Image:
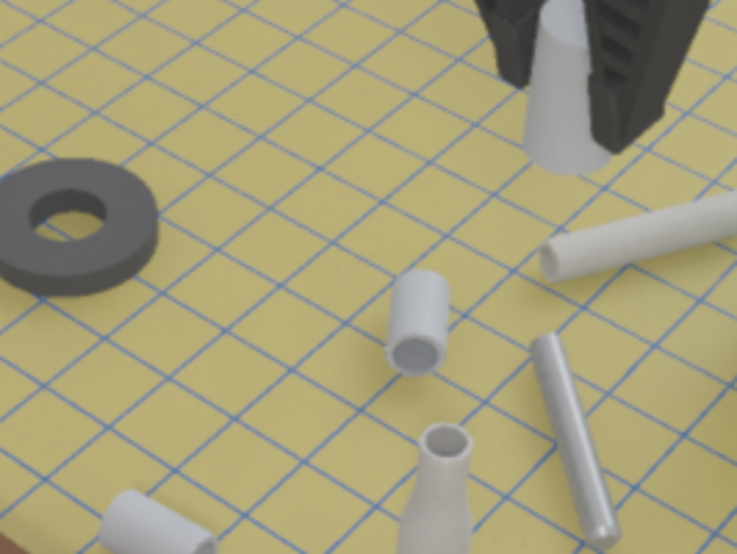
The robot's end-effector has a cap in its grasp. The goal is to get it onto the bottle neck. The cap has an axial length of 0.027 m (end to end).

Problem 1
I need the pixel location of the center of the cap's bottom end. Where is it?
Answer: [567, 146]

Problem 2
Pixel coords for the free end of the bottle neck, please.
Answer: [446, 441]

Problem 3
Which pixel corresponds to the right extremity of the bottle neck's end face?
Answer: [472, 445]

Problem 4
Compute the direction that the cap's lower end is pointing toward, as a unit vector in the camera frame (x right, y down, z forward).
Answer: [0.00, 0.58, 0.81]

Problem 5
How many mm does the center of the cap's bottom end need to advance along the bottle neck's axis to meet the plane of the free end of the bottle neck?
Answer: 88.1 mm

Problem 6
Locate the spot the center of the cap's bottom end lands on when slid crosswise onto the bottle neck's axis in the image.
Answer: [484, 128]

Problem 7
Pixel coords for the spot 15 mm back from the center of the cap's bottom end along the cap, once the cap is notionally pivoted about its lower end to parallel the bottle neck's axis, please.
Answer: [579, 78]

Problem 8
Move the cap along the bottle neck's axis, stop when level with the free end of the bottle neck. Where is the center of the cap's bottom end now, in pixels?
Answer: [513, 458]

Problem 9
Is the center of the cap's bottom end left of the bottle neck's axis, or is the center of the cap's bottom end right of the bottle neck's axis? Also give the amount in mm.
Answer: 16.3 mm right

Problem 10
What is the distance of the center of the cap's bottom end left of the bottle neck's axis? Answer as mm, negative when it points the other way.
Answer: -16.3

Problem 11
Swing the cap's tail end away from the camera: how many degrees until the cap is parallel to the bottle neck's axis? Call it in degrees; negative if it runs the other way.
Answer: 0.1
